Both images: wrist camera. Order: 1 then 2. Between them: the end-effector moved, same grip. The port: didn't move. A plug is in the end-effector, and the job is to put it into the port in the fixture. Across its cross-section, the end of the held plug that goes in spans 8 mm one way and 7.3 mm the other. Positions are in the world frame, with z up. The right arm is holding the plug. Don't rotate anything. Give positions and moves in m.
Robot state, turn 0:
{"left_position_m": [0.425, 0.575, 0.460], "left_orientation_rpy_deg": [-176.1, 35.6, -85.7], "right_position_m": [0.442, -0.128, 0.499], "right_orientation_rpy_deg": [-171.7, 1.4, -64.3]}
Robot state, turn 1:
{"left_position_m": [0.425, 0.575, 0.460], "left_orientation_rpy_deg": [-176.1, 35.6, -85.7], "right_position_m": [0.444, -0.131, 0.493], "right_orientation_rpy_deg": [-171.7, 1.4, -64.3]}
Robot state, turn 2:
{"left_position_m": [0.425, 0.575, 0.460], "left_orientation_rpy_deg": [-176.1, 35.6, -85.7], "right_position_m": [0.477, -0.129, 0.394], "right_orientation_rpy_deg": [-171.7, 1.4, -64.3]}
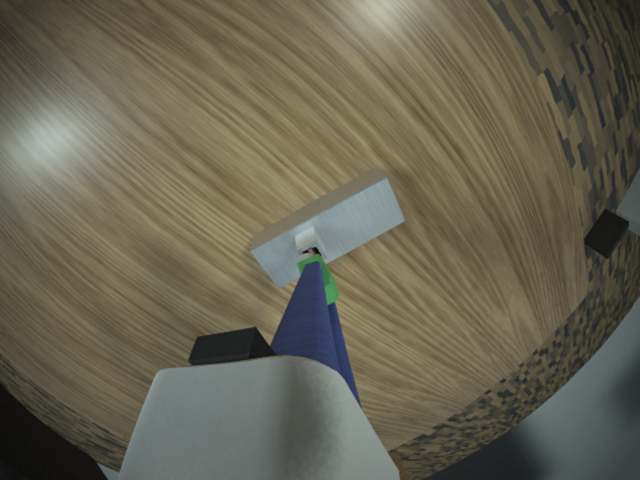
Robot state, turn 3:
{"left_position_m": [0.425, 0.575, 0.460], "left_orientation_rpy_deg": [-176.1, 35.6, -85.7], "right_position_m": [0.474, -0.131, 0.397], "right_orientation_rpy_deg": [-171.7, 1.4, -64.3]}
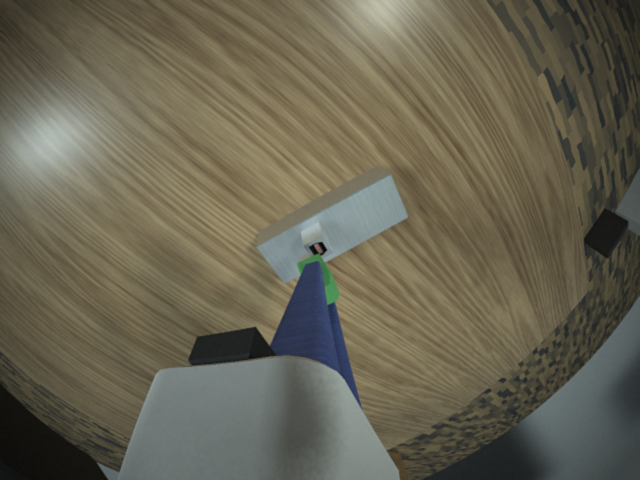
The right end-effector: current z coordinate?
0.397 m
